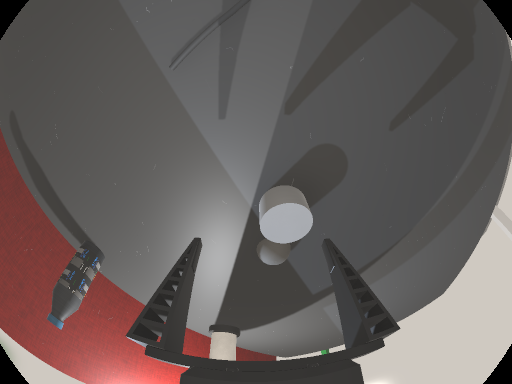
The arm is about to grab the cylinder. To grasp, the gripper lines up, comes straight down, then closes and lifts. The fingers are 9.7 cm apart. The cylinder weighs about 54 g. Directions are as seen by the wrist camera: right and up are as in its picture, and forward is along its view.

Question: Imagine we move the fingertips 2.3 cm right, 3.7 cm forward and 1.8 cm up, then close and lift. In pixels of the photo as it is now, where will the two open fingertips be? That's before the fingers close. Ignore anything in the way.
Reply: [235, 213] and [331, 214]

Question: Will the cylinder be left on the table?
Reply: No.
